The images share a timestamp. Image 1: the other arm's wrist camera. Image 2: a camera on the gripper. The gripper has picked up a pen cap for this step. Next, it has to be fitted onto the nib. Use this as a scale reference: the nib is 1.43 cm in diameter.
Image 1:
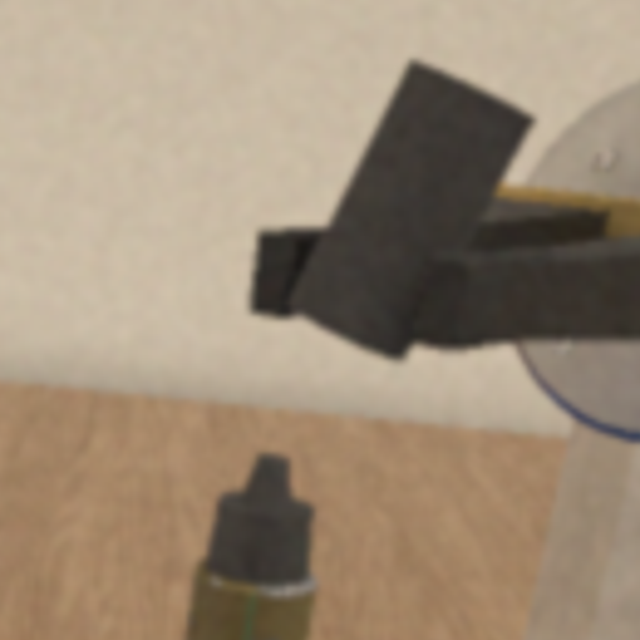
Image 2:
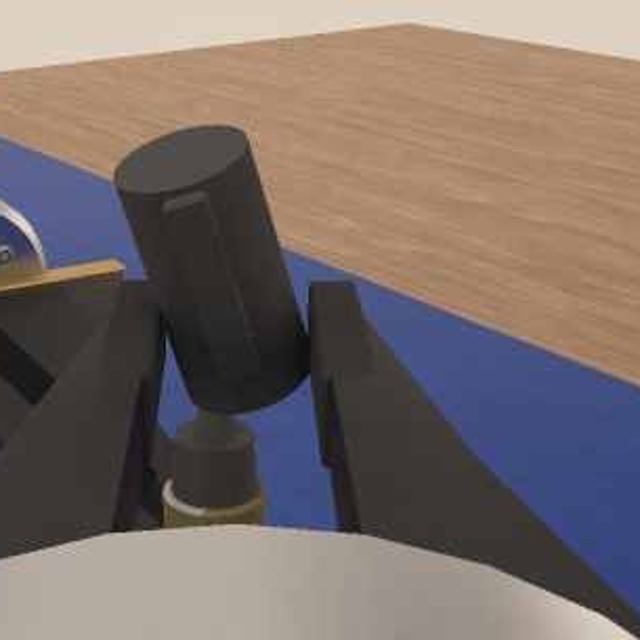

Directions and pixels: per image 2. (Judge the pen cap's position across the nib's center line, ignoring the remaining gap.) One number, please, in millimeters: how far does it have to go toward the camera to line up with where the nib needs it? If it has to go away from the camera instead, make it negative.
-23.0 mm
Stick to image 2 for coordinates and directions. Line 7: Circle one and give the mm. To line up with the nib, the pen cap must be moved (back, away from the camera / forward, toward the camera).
Back, away from the camera, 23.0 mm
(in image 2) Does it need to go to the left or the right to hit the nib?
left
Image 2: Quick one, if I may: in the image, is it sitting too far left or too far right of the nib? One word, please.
right
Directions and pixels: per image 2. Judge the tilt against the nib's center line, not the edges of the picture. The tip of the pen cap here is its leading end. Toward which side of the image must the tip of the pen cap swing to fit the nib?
Left
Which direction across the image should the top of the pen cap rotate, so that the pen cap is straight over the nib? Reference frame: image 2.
Right
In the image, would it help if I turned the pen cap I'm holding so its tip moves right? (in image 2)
No
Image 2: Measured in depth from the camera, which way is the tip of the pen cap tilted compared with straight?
Away from the camera
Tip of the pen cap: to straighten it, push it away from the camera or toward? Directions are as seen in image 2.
Toward
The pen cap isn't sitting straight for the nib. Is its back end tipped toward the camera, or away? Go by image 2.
Toward
